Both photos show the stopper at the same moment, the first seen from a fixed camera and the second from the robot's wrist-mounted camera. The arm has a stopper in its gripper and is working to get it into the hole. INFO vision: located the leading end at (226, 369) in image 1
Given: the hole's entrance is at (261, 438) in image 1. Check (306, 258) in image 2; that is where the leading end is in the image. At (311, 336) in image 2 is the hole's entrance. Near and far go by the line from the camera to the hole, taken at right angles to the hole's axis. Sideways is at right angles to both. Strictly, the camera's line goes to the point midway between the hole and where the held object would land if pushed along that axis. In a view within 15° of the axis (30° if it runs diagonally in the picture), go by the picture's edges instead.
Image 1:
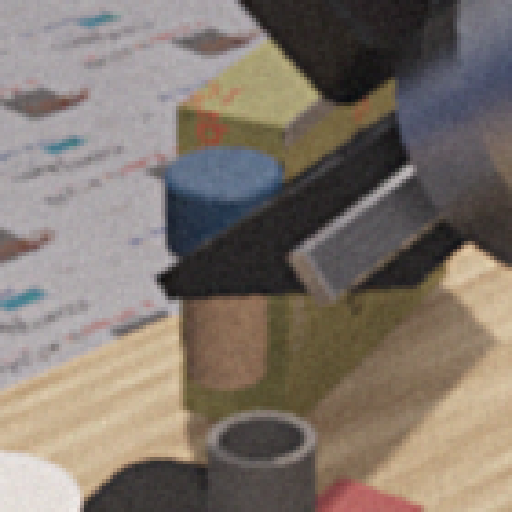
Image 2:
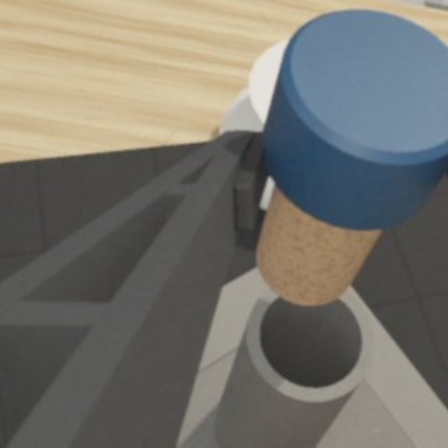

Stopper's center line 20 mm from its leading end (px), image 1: (224, 281)
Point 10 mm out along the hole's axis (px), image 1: (261, 395)
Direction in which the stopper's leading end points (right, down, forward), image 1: [-0.02, 0.95, 0.31]
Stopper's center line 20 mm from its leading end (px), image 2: (335, 189)
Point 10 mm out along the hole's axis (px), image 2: (324, 310)
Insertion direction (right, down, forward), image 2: [-0.24, 0.61, 0.75]
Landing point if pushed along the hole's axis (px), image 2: (288, 300)
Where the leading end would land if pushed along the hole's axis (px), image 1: (226, 435)
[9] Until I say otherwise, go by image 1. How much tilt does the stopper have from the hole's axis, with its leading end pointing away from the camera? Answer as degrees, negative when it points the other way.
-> 0
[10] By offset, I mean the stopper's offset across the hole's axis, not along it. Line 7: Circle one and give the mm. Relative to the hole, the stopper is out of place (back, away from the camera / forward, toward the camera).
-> Back, away from the camera, 1.5 mm
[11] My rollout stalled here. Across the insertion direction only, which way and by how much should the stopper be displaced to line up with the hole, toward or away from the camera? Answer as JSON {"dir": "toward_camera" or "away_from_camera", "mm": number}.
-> {"dir": "toward_camera", "mm": 1.5}
